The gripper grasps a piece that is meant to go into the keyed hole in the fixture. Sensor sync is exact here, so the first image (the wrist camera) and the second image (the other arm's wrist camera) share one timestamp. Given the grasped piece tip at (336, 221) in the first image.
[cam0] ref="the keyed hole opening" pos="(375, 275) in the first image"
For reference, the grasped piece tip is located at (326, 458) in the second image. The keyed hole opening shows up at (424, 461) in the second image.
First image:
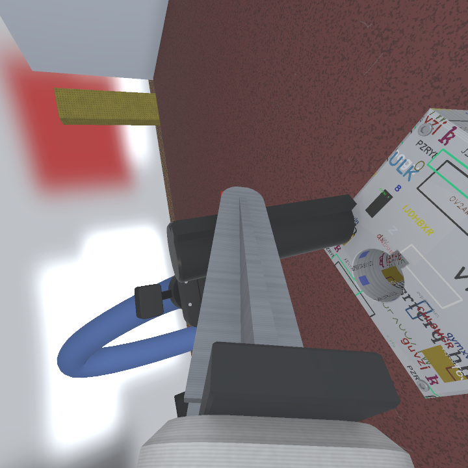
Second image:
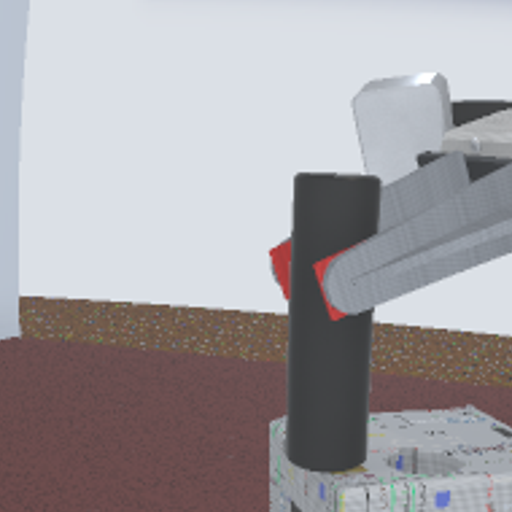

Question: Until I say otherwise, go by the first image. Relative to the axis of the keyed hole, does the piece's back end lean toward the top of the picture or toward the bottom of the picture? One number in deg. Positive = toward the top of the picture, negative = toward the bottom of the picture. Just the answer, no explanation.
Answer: -0.2
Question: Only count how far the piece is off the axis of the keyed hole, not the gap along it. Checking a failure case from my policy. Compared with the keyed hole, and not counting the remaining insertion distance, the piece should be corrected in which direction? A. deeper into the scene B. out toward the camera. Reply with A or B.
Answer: B
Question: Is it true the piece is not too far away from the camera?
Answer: No
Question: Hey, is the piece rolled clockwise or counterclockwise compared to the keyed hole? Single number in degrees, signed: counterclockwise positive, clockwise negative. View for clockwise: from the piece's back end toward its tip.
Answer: -0.2
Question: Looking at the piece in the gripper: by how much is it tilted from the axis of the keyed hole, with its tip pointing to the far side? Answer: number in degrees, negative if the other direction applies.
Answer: -2.8
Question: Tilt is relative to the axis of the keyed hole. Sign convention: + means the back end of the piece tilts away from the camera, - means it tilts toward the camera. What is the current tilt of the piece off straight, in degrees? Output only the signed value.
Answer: +2.8
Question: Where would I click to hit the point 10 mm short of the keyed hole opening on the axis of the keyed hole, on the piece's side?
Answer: (361, 280)
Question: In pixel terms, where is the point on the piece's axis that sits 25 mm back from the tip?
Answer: (299, 228)
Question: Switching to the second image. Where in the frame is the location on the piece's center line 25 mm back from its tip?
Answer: (328, 385)
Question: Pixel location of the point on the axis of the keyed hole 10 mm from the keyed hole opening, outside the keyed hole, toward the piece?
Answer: (425, 433)
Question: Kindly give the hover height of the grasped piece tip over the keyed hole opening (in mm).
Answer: 2.6
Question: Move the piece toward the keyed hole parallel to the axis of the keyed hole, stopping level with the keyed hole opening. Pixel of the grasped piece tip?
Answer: (326, 466)
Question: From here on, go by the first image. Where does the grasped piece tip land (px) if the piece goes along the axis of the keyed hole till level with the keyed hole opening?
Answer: (339, 220)
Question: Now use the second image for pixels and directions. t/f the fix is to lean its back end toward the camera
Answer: false
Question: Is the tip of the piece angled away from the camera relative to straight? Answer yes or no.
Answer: yes
